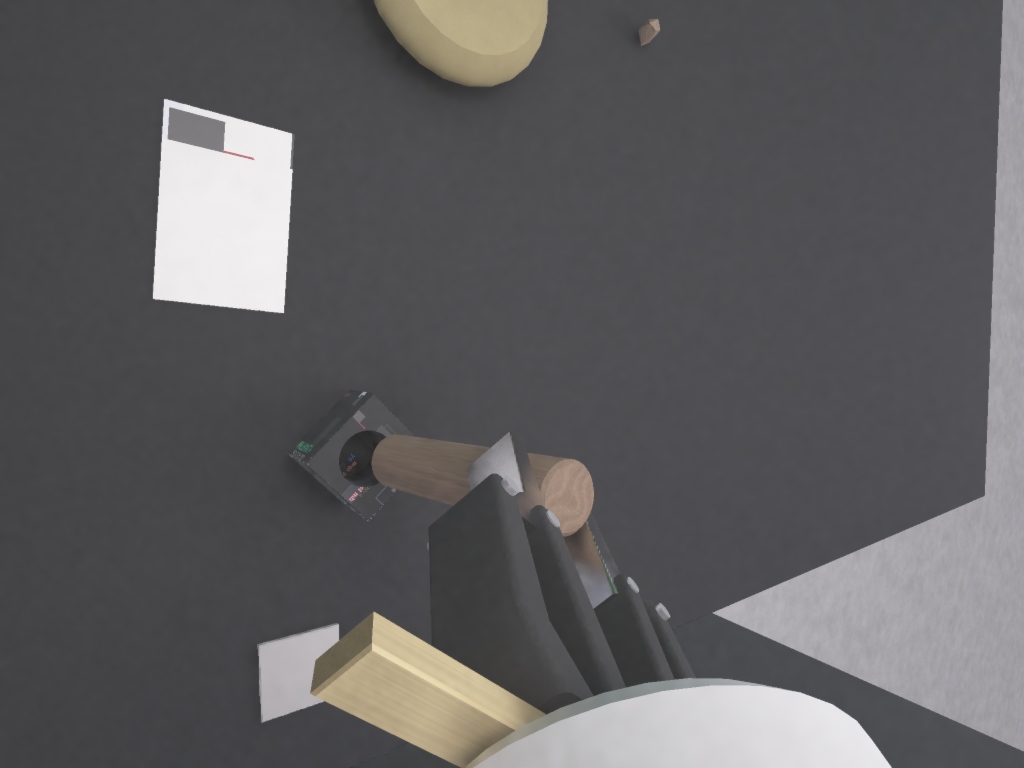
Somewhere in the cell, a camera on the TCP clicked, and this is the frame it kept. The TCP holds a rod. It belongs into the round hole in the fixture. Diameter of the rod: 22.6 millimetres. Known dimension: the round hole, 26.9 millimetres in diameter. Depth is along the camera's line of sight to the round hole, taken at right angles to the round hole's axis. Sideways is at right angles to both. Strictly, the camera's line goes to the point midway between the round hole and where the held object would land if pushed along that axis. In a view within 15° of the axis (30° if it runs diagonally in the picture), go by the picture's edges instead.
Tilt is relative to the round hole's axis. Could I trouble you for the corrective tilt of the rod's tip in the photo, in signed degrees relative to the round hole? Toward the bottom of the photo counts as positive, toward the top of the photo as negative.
-5°

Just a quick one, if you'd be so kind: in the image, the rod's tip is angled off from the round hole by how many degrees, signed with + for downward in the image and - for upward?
+5°

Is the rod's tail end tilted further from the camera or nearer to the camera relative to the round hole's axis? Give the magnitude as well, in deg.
Further, 5°

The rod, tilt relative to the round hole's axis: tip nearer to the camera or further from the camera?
Nearer

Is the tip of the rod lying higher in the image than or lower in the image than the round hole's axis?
Higher

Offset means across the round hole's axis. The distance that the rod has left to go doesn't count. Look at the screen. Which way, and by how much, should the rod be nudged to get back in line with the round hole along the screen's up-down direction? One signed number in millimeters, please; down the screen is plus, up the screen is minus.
+4 mm
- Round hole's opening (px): (367, 458)
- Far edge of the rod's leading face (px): (413, 468)
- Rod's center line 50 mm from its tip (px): (461, 475)
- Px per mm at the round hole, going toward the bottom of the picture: 2.2
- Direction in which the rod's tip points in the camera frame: [-0.64, -0.01, 0.77]
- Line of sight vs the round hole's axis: 22°
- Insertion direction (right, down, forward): [-0.55, -0.05, 0.83]
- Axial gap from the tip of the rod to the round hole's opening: 30 mm
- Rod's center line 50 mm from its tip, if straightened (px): (448, 482)
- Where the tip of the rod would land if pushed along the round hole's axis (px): (369, 450)
